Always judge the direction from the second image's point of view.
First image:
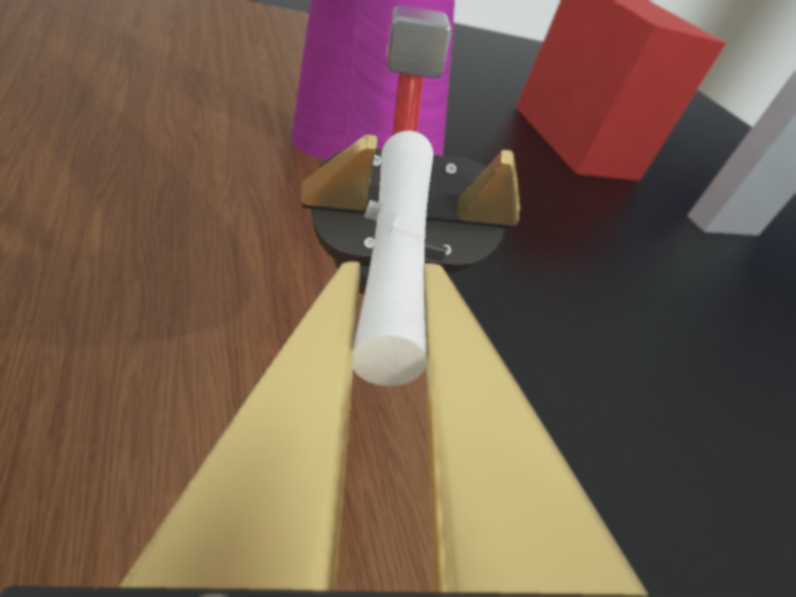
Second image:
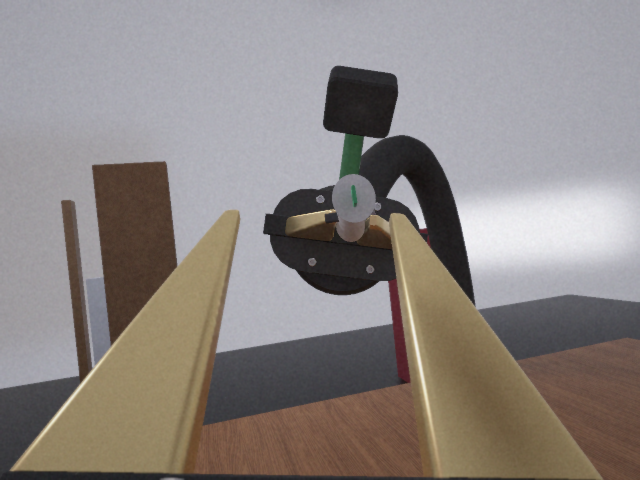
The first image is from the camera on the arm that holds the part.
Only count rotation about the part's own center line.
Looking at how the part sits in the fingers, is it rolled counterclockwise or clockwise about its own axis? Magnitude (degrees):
15 degrees counterclockwise
